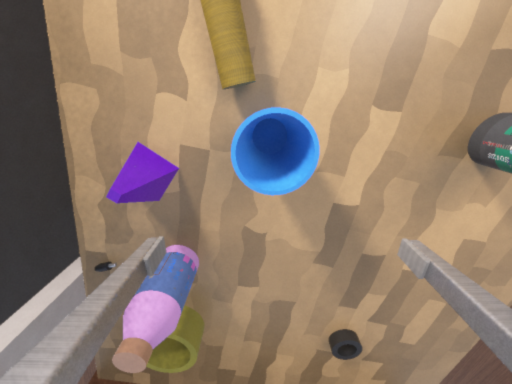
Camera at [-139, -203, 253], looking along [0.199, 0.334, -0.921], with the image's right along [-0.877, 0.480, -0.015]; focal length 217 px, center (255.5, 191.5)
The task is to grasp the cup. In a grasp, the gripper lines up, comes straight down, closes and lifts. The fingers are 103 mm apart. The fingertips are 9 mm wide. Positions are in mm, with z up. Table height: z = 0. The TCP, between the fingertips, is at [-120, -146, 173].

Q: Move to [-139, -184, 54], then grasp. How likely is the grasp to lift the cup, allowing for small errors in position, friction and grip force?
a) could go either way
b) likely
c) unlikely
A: a

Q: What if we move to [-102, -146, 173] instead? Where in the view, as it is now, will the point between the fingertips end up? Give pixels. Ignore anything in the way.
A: [246, 260]

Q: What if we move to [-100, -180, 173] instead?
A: [202, 203]

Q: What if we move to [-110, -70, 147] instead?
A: [314, 307]

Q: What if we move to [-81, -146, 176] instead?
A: [207, 281]

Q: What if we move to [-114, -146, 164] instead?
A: [268, 238]

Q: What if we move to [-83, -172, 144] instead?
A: [195, 205]

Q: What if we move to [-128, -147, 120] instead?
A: [284, 190]

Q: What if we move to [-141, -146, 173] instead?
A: [326, 225]
